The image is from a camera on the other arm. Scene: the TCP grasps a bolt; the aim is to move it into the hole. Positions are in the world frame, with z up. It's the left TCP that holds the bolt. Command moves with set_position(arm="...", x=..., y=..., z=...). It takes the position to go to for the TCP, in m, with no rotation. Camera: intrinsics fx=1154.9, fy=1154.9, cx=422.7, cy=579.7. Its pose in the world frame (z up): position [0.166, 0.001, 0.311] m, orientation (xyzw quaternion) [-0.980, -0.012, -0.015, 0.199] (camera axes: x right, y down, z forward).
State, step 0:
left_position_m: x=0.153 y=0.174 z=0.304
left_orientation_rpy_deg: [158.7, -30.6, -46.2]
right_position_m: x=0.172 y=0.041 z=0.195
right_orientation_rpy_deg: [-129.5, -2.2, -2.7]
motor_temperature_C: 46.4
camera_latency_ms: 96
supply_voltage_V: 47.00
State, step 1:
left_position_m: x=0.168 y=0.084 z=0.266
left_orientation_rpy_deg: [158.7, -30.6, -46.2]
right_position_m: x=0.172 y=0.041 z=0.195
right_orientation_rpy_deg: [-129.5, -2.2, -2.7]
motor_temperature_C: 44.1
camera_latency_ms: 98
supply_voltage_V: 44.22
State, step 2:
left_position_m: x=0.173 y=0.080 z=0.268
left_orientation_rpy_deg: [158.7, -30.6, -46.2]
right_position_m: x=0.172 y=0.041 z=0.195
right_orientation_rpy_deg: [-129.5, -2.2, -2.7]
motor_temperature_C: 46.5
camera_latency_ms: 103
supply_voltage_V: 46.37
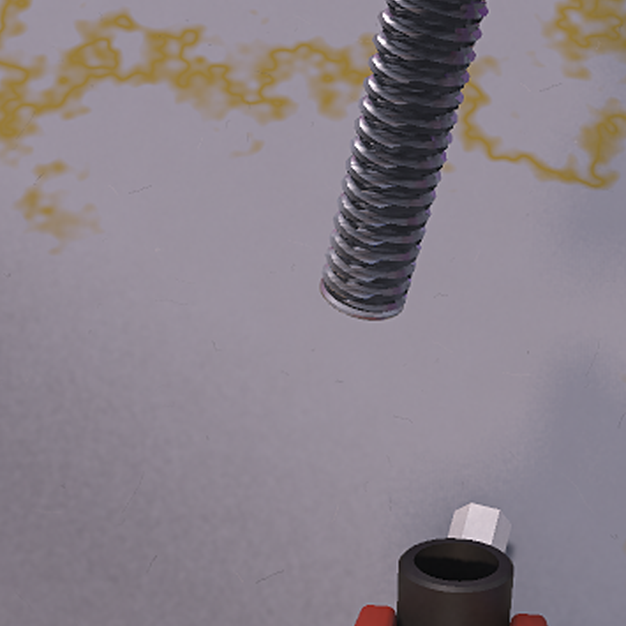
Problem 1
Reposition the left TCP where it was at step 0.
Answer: set_position(arm="left", x=0.153, y=0.174, z=0.304)
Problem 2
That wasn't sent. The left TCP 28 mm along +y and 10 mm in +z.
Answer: set_position(arm="left", x=0.173, y=0.108, z=0.278)
